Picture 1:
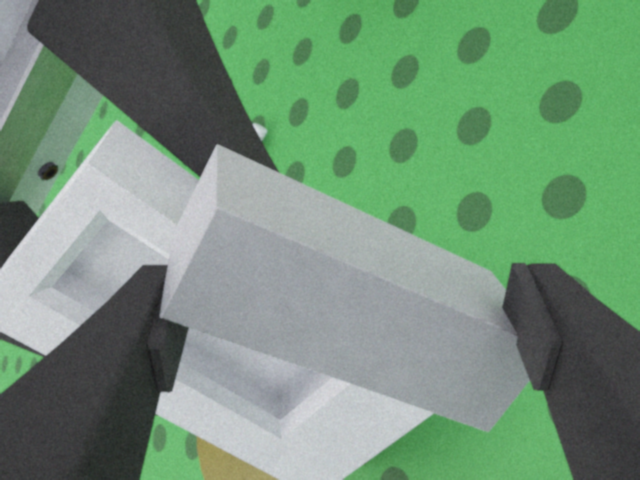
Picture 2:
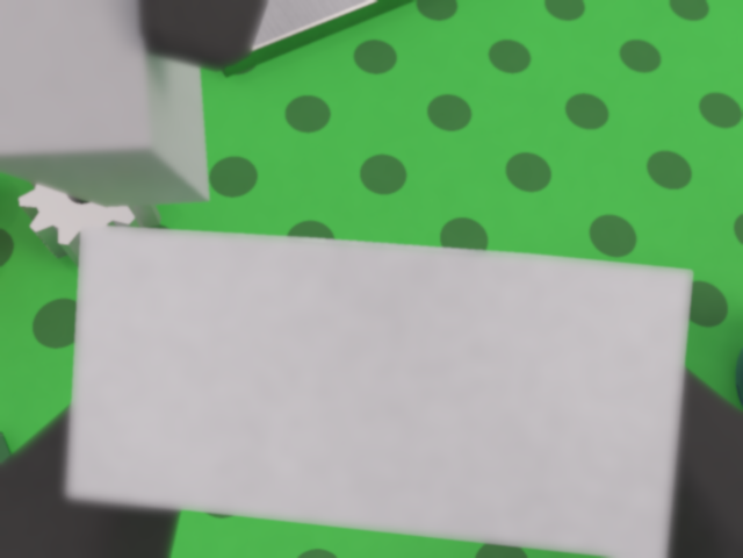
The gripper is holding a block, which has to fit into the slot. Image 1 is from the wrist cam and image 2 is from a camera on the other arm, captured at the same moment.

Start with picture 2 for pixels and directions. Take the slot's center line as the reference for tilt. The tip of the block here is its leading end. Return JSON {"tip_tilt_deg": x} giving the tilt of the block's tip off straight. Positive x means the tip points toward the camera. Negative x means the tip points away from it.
{"tip_tilt_deg": 3.1}
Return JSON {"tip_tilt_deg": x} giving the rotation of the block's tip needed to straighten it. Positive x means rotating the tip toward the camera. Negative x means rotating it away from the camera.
{"tip_tilt_deg": -3.1}
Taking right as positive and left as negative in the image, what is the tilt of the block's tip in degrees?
7.7°
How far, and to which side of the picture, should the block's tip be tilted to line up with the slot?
7.7° to the left
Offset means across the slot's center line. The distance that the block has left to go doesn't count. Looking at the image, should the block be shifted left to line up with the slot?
No
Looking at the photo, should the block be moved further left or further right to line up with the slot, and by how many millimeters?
Further right, 27 mm
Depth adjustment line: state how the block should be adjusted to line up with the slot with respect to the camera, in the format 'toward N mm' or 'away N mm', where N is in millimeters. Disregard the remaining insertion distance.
toward 11 mm
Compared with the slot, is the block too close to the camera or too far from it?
Too far
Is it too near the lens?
No
